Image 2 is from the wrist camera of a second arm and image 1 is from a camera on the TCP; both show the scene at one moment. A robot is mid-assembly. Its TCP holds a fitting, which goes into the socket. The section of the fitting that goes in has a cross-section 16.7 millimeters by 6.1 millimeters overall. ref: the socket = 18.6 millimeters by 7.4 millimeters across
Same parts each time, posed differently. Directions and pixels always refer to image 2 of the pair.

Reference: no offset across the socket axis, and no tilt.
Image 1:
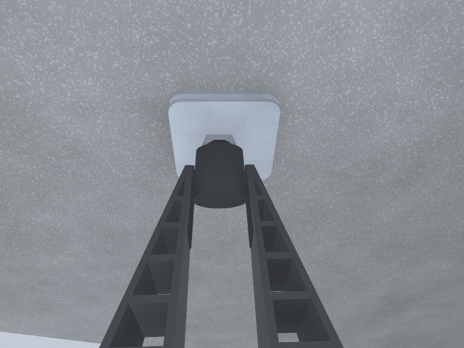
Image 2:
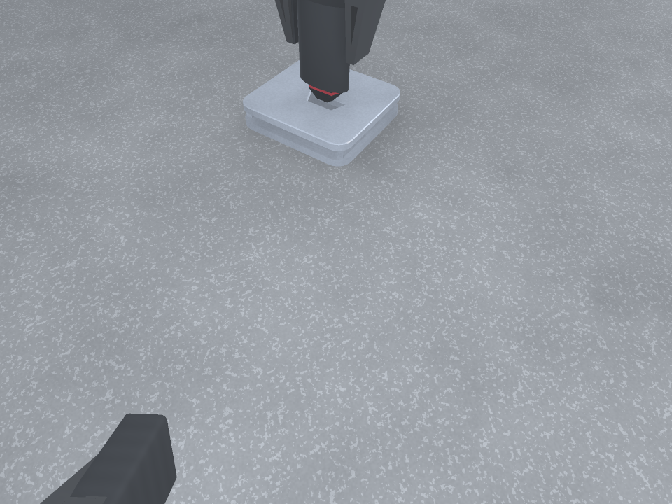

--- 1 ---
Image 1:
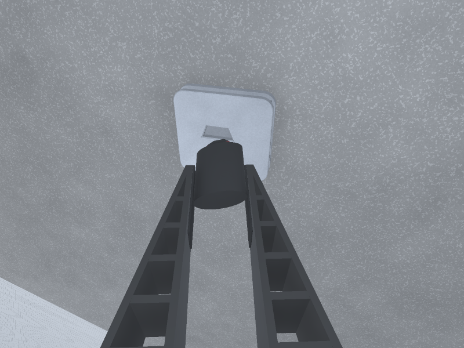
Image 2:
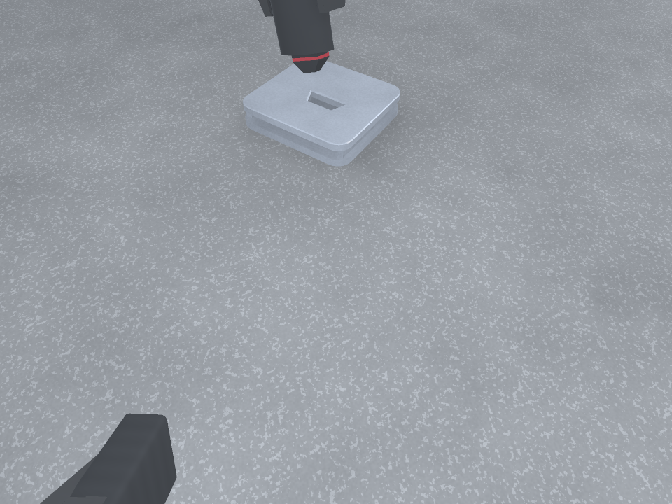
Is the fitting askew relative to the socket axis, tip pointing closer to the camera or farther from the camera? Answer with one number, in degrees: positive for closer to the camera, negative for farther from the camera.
16

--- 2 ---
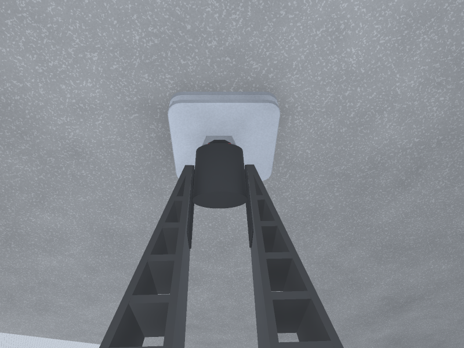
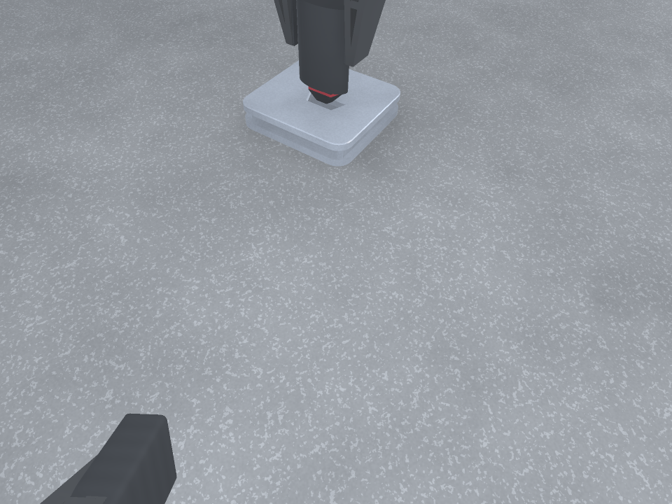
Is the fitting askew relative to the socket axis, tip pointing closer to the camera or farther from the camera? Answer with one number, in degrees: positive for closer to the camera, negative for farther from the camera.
0

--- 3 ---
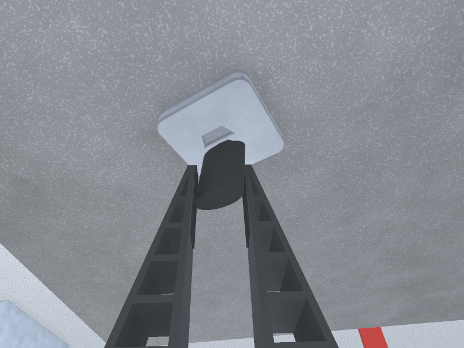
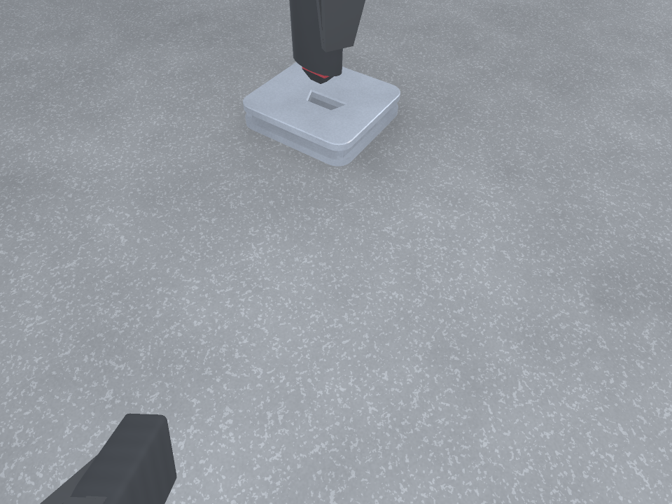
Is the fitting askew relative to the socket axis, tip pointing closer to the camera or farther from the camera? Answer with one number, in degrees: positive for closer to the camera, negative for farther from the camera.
-7
